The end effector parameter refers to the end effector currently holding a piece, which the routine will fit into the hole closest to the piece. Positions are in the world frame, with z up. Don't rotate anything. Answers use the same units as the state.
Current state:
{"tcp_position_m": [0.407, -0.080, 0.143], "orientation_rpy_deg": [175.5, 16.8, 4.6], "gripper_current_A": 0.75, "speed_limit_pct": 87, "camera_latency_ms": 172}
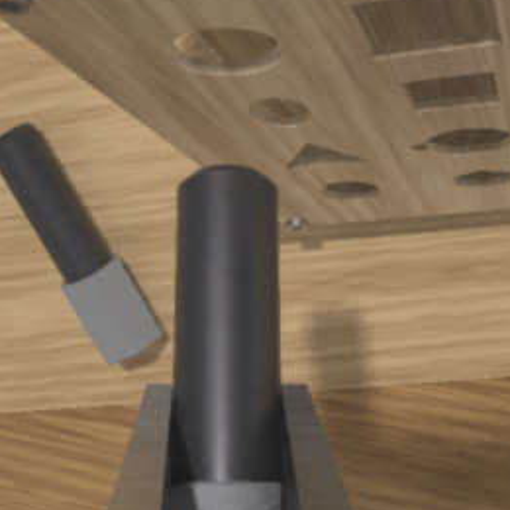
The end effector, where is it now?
[0.407, -0.080, 0.143]
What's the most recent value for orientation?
[175.5, 16.8, 4.6]
